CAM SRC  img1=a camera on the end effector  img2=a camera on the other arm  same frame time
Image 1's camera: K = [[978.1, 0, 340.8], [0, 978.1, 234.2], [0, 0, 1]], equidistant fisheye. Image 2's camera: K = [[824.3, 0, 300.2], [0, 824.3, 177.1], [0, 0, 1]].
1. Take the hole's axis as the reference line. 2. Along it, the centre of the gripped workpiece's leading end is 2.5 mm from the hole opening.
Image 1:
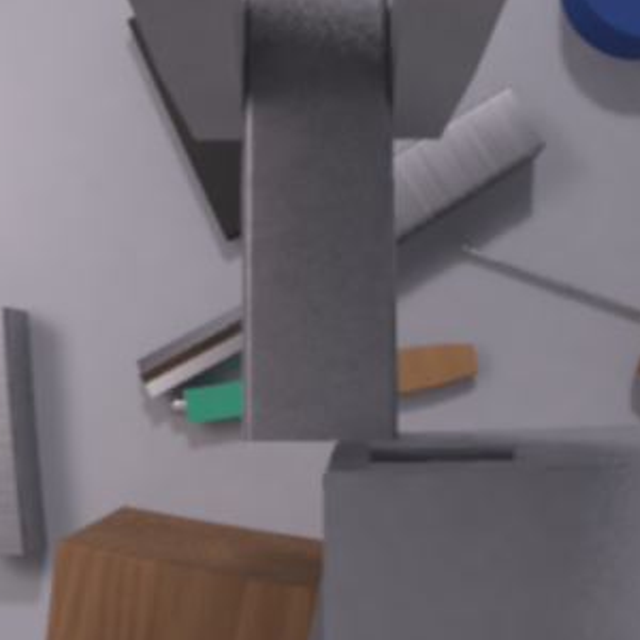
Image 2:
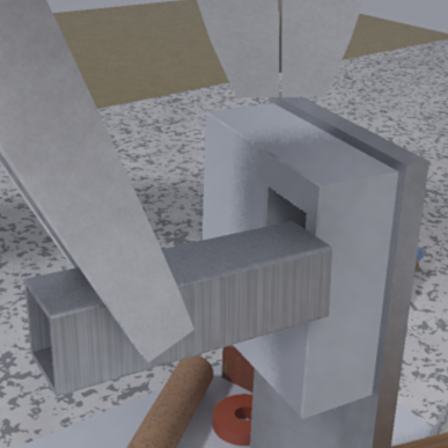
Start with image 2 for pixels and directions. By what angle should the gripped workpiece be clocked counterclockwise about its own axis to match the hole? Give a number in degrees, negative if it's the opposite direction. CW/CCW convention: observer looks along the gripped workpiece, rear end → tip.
-3
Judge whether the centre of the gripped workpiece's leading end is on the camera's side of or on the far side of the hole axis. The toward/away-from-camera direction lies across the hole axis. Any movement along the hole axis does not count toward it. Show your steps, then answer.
Image 2: tip at (308, 267), hole at (282, 234)
Image 1: tip at (320, 436), hole at (450, 454)
Let g be the gap along the axis, d the offset away from image 2's camera, and s the offset downward in image 2
s ≈ 10.4 mm
In image 2 it looks -4.9 mm out along the axis: 0.87 g + 0.49 d - 0.01 s = -4.9
In image 1 it looks -17.7 mm across the axis (right is positive): 0.81 d - 0.59 s = -17.7
Solving: g = 2.5 mm, d = -14.3 mm
Final answer: camera's side
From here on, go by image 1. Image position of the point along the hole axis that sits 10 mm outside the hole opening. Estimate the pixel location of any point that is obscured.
(449, 381)
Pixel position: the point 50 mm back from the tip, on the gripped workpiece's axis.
(317, 82)
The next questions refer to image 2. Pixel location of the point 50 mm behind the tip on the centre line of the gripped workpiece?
(126, 314)
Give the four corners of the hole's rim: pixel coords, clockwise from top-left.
(266, 187), (304, 214), (299, 282), (262, 251)
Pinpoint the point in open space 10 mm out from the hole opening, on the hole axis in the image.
(251, 240)
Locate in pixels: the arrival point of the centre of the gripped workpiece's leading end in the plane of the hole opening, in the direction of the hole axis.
(316, 265)
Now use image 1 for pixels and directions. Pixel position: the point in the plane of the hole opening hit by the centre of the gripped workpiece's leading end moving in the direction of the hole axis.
(320, 454)
